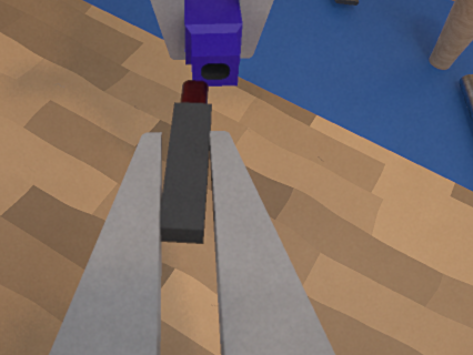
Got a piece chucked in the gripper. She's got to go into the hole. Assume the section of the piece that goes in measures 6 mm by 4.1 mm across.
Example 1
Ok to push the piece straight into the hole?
No. Tilt the piece's back end 5° to the right, pivoting on its leading end. Move the piece 5 mm to the right. Then guide it straight in.
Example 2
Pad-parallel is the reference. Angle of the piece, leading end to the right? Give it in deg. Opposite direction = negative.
+5
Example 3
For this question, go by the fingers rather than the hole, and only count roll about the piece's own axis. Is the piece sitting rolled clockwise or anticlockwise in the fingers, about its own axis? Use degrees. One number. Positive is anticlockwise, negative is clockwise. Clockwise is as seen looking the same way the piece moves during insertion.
0
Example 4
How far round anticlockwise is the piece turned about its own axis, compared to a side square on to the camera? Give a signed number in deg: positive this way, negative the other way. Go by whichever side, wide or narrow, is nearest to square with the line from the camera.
+4
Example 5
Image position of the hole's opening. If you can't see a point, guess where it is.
(215, 71)
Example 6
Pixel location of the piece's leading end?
(195, 86)
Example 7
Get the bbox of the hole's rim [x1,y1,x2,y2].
[200, 62, 230, 80]
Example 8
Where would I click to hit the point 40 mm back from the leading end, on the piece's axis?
(181, 235)
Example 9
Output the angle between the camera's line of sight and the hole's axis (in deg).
39°
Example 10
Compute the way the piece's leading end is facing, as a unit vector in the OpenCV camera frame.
[0.08, -0.74, 0.67]
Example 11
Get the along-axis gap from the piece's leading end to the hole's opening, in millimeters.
5 mm
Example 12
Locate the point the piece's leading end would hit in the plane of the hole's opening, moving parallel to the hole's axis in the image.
(194, 73)
